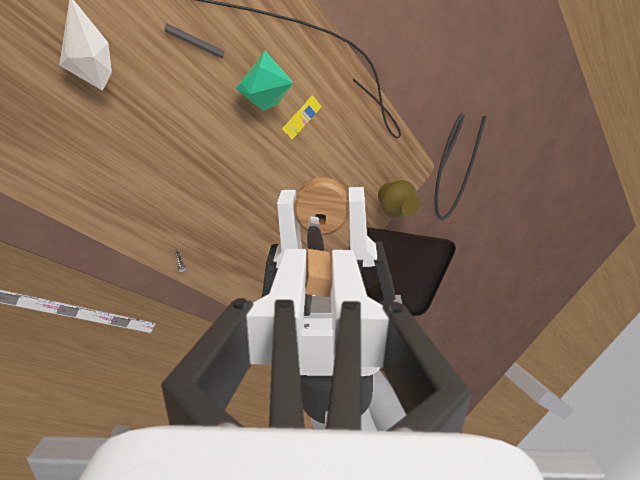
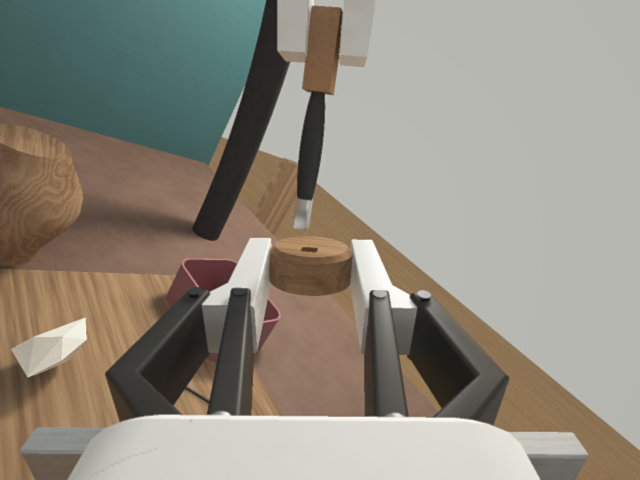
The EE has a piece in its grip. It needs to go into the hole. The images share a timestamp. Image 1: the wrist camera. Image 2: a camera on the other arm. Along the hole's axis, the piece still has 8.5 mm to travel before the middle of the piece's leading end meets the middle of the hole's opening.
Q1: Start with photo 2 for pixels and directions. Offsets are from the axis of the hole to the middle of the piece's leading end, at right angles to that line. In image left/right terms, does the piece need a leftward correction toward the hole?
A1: No

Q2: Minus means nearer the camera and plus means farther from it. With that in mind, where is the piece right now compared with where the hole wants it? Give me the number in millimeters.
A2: +2 mm

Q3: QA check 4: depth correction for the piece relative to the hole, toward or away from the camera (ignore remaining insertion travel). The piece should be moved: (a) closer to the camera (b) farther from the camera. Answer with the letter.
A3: a
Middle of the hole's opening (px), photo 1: (320, 219)
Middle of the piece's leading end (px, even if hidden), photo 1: (313, 221)
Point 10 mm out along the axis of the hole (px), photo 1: (319, 224)
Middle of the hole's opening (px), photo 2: (309, 249)
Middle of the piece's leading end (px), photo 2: (300, 228)
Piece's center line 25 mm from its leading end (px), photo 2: (308, 170)
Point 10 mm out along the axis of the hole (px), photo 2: (310, 226)
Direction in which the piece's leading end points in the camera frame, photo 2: [-0.14, 0.95, 0.28]
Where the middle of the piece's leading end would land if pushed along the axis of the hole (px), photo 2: (299, 247)
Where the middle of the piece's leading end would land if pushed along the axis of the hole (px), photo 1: (314, 216)

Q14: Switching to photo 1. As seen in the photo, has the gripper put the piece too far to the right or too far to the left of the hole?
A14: It has put it too far to the left.

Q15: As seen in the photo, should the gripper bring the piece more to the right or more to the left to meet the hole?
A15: It should bring it more to the right.
